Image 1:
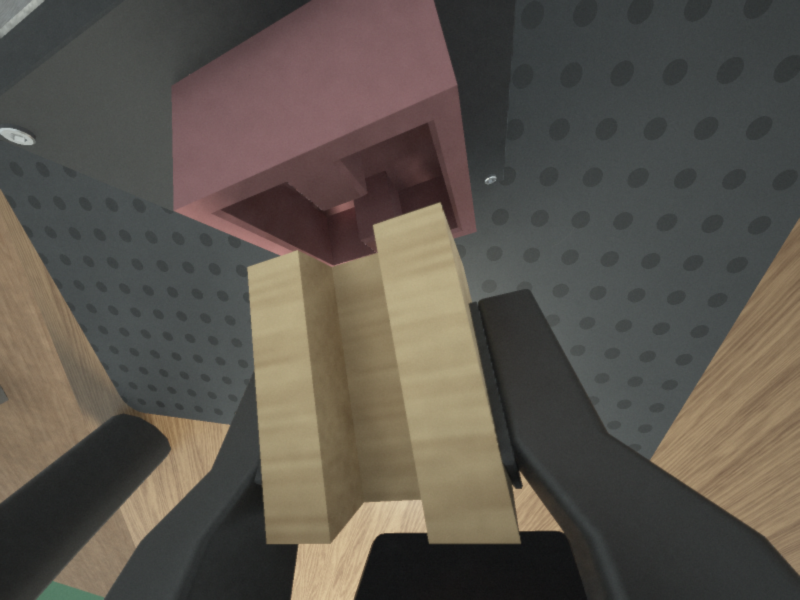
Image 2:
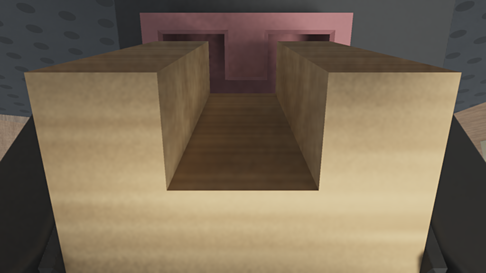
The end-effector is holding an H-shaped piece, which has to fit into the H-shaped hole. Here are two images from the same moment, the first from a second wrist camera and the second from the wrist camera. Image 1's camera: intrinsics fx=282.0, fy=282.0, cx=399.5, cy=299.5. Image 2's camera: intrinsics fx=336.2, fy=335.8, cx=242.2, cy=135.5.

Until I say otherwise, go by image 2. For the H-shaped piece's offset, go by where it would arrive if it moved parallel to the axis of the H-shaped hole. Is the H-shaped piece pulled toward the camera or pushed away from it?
pulled
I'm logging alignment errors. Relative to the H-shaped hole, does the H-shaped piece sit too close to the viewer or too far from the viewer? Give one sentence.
It sits too close to the viewer.
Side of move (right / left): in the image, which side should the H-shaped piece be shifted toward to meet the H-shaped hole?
Right
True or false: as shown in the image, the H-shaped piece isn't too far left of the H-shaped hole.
False
